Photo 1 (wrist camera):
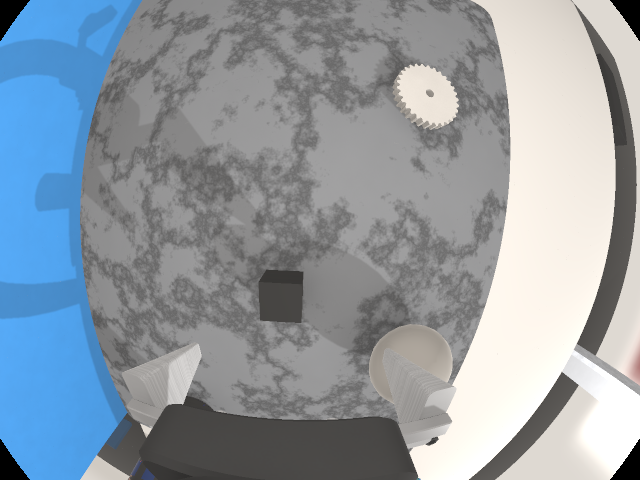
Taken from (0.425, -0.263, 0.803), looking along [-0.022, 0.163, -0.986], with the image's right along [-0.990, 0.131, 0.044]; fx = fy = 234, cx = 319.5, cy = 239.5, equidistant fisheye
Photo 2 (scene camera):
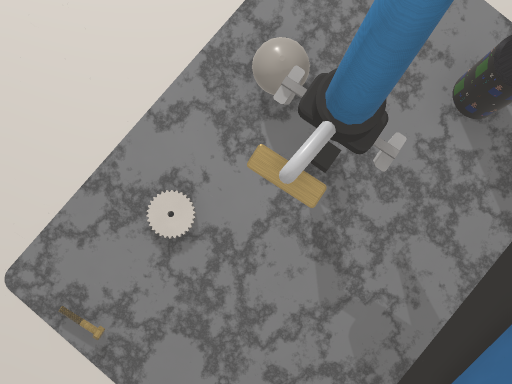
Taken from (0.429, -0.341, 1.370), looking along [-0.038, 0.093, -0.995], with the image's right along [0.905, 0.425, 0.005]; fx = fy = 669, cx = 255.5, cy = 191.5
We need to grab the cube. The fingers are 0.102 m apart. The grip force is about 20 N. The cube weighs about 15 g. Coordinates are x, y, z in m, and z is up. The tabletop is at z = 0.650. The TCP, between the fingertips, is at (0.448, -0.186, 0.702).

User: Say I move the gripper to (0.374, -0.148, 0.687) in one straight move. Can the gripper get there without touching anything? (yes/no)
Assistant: no

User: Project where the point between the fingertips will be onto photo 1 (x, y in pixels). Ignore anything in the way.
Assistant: (410, 368)
